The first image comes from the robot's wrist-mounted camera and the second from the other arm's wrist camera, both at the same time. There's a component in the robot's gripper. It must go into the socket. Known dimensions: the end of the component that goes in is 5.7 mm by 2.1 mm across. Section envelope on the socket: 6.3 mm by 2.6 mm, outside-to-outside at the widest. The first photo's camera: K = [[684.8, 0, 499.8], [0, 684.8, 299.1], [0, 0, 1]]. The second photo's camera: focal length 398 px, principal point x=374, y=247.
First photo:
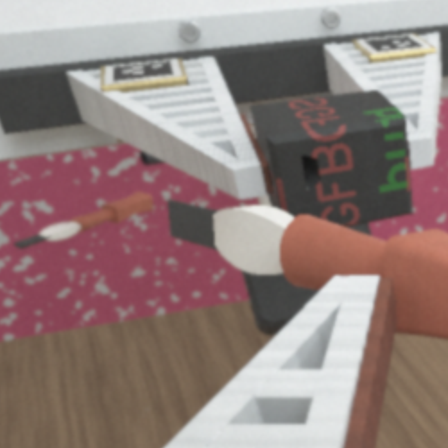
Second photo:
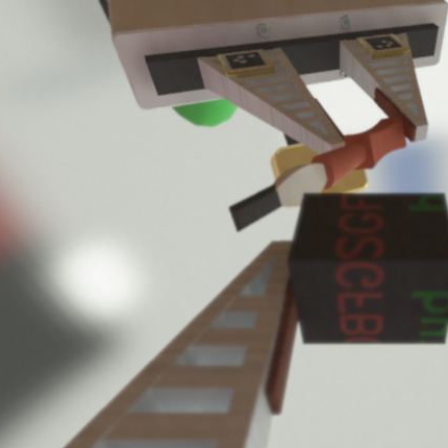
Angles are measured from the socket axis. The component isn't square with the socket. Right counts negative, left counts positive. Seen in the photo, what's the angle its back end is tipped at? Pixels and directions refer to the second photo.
-29°
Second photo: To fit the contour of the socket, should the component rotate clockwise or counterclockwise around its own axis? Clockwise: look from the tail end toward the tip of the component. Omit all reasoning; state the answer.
counterclockwise
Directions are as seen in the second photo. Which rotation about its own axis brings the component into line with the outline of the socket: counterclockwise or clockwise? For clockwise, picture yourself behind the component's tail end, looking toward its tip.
counterclockwise
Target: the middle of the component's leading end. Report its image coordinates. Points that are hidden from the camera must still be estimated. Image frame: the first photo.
x=175, y=217
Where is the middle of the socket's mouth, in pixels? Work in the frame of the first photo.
x=311, y=171
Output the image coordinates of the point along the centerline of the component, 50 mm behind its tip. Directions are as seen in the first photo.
x=415, y=280
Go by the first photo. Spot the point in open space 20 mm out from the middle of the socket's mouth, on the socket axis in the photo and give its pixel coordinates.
x=341, y=221
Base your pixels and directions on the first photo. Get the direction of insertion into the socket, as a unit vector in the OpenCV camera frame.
[-0.43, -0.50, 0.75]
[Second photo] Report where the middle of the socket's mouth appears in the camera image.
x=344, y=244
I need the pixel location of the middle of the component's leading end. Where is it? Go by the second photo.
x=235, y=220
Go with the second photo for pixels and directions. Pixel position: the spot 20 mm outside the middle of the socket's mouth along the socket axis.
x=349, y=187
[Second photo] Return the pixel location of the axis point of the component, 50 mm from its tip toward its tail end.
x=359, y=152
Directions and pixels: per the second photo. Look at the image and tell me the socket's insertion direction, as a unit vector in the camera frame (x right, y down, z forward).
[0.00, 0.65, -0.76]
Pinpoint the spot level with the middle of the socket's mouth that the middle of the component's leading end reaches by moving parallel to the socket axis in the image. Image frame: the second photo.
x=226, y=240
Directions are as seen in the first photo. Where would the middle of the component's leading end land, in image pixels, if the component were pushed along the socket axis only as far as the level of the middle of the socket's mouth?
x=172, y=200
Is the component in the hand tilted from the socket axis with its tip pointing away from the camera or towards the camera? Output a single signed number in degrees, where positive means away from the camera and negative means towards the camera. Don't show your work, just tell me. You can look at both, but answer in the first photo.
5
